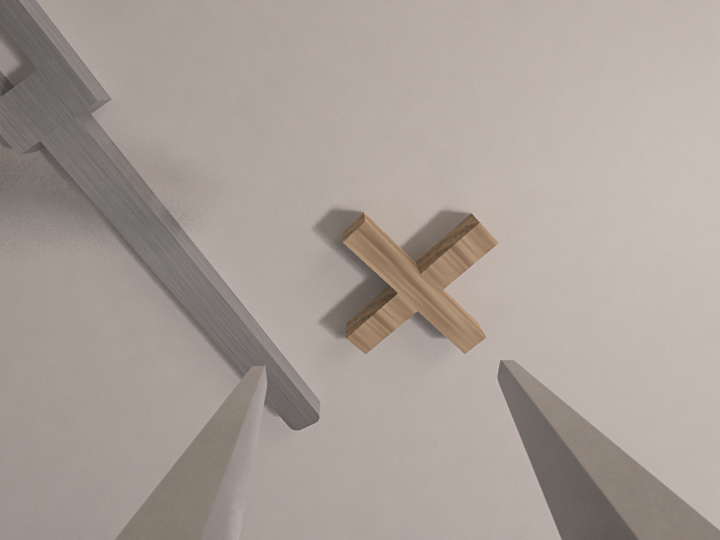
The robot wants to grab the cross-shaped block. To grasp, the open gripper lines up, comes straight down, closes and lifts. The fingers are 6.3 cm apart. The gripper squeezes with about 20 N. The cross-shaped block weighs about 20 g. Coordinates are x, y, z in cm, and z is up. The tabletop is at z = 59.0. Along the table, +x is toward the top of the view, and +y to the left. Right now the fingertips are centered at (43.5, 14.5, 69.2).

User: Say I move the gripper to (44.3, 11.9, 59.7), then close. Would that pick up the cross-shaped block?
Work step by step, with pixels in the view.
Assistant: Open fingertips: (354, 228) and (487, 226)
Their height above the table: 0.7 cm
Way in: a finger hits the cross-shaped block at (349, 239).
Answer: No.
